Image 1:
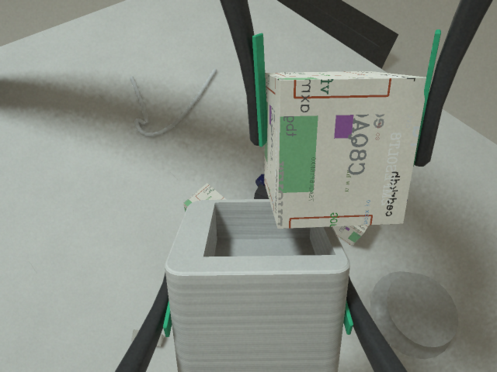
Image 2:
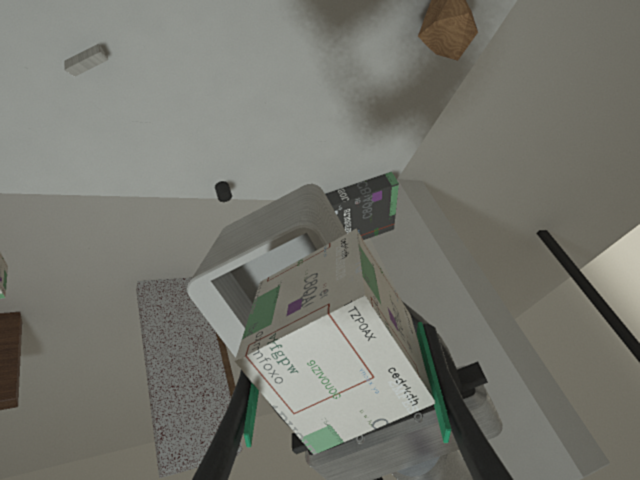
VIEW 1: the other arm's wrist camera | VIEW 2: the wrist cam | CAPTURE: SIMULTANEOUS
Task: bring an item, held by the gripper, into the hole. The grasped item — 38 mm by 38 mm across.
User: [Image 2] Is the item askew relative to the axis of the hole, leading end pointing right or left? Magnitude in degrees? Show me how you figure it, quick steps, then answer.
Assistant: Leading end at (336, 298)
30 mm back along its center line: (336, 353)
If it were straight, that would be at (336, 353)
The difference has a component of 0.0 px right
At about 3.52 px/mm, that's 0.0 / 3.52 = 0.0 mm
Its tail end leans asin(0.0 / 30) = 0° that way
So: 0°

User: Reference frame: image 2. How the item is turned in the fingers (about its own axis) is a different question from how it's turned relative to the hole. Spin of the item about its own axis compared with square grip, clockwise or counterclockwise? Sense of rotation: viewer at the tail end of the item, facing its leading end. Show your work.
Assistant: Across its leading end, its midline runs from (290, 321) to (384, 273)
Square in the fingers, that would run from (281, 299) to (390, 296)
So it's rolled about 29° counterclockwise
So: counterclockwise

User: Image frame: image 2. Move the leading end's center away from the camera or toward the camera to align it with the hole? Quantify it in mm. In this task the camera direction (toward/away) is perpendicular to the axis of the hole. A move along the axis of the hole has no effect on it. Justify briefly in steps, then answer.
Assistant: Image 2: leading end at (336, 298), hole at (286, 300)
Image 1: leading end at (323, 200), hole at (266, 224)
Let g be the gap along the axis, d the offset away from image 2's camera, and s the offset to the right in image 2
s ≈ 17.9 mm
In image 2 it looks -4.1 mm out along the axis: 0.53 g + 0.84 d - 0.09 s = -4.1
In image 1 it looks 8.6 mm out along the axis: 0.88 g - 0.4 d - 0.24 s = 8.6
Solving: g = 10.3 mm, d = -9.5 mm
So: 9.5 mm away

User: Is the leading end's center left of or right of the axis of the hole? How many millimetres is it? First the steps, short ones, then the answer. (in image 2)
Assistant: Leading end at (336, 298), hole at (286, 300)
Gap along the axis ≈ 10.3 mm
Pushed straight in, it lands at (335, 283)
Its miss has a component of 48.0 px right
Scale that way ≈ 2.67 px/mm
Offset = 48.0 / 2.67 = 18.0 mm
So: 18.0 mm right

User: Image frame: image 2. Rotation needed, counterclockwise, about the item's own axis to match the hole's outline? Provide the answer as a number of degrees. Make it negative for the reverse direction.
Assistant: -3
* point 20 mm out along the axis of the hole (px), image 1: (266, 173)
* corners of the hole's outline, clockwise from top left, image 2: (210, 280), (306, 232), (359, 320), (267, 360)
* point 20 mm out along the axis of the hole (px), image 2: (279, 332)
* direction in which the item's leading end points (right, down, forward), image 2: [0.03, -0.40, 0.92]
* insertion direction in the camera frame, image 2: [0.03, -0.40, 0.92]
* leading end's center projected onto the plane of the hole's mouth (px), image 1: (321, 226)

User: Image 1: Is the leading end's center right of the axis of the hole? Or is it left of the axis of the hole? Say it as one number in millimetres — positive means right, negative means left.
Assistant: 20.2
